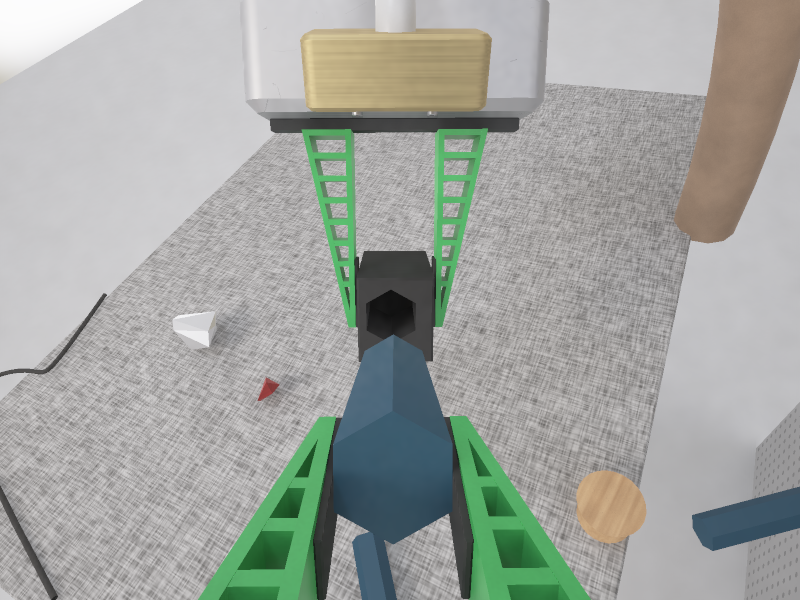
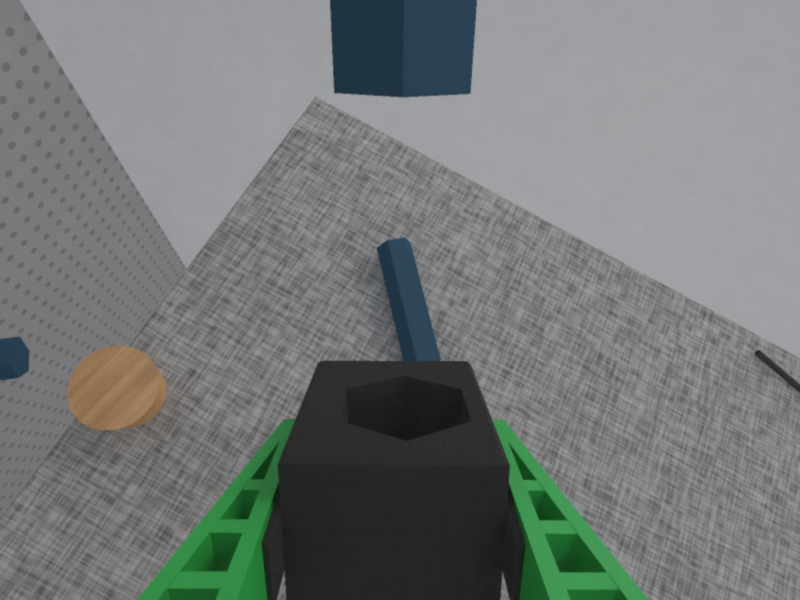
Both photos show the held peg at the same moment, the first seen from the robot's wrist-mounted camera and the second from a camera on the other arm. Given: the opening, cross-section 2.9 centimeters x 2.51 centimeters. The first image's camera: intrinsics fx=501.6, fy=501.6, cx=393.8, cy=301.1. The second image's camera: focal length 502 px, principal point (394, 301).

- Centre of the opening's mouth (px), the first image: (391, 317)
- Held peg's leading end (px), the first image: (393, 367)
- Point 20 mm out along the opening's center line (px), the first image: (391, 330)
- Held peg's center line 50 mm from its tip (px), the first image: (393, 401)
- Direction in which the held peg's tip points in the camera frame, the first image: [0.00, -0.07, 1.00]
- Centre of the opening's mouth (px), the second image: (405, 403)
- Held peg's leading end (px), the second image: (401, 90)
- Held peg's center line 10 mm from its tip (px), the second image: (402, 25)
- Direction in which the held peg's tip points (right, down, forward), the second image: [-0.01, 0.89, 0.46]
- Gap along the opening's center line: 60.0 mm
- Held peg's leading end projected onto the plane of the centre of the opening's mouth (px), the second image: (399, 402)
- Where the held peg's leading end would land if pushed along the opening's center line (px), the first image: (393, 318)
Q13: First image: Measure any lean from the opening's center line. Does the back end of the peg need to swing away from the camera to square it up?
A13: Yes
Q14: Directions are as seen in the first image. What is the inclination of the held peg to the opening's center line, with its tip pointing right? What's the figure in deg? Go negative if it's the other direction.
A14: 0
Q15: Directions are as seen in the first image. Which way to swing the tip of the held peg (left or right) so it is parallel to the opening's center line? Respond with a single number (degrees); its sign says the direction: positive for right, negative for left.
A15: 0
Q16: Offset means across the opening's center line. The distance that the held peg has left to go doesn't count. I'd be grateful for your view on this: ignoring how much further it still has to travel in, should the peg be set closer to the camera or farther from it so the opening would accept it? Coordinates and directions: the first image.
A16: closer
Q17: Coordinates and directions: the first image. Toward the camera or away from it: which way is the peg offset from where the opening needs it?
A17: Away
